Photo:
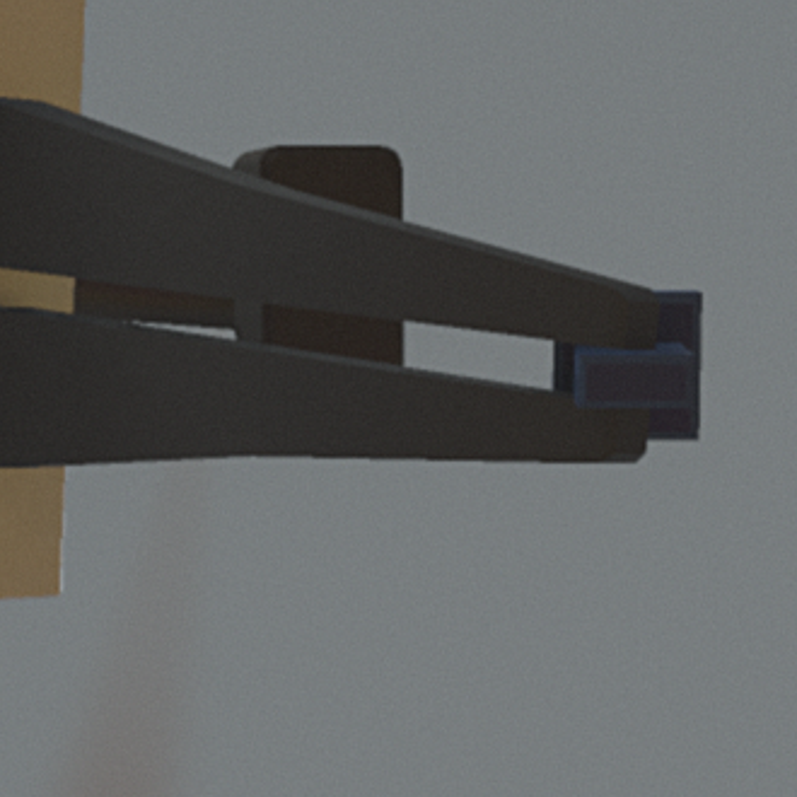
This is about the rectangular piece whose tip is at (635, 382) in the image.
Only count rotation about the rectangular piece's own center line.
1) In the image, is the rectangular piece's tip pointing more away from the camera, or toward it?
Toward
